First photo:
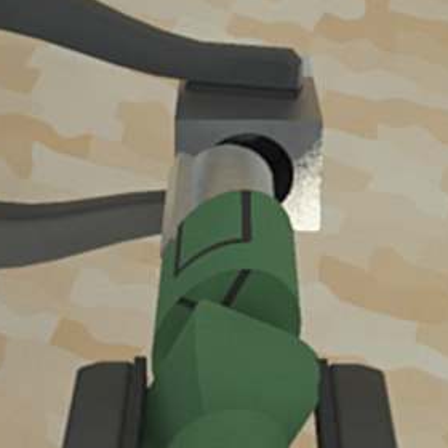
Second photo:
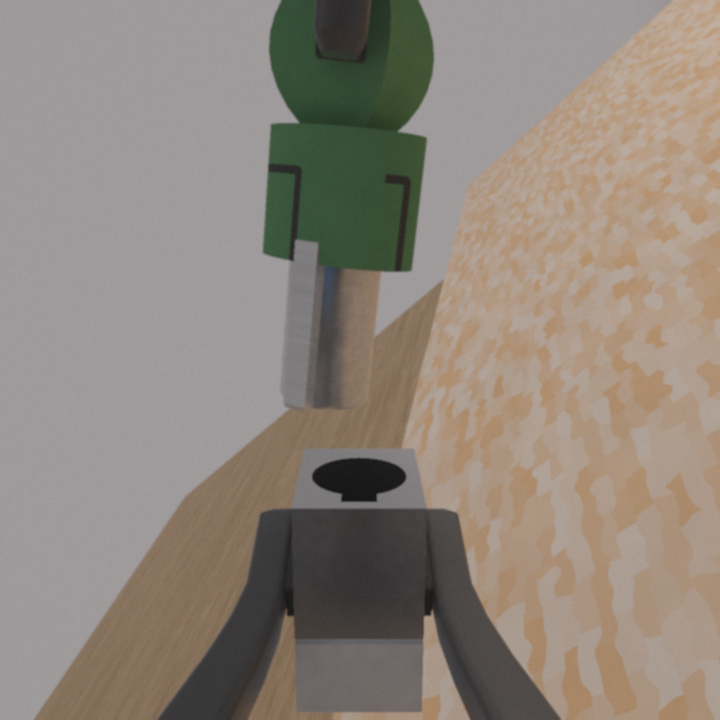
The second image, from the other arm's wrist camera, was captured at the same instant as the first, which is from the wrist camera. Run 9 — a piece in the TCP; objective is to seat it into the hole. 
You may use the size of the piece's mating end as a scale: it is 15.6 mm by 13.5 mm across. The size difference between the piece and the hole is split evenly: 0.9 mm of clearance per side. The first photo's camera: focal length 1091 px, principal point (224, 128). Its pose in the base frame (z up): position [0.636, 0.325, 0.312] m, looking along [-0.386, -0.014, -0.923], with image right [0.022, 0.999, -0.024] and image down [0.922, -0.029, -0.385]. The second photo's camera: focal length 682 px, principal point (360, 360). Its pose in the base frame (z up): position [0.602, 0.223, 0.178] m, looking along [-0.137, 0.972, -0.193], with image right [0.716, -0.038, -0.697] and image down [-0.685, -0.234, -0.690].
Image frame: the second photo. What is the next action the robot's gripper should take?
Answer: Swing the piece's back end 6 degrees left, pivoting on its tip. Turn it 26 degrees counterclockwise, as seen from its back end. Shift the piece 5.5 mm right and 3.2 mm to the far side. Then slide it straight in.
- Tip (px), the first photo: (227, 182)
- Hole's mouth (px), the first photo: (247, 176)
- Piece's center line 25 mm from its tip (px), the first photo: (226, 278)
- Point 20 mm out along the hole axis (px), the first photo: (250, 231)
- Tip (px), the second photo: (323, 396)
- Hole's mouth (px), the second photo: (359, 475)
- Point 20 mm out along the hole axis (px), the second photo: (359, 355)
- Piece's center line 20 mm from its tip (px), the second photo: (335, 265)
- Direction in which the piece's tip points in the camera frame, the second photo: [-0.10, 0.97, 0.24]
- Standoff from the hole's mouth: 14.4 mm
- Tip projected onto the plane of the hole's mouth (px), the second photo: (324, 483)
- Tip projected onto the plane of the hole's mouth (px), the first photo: (227, 145)
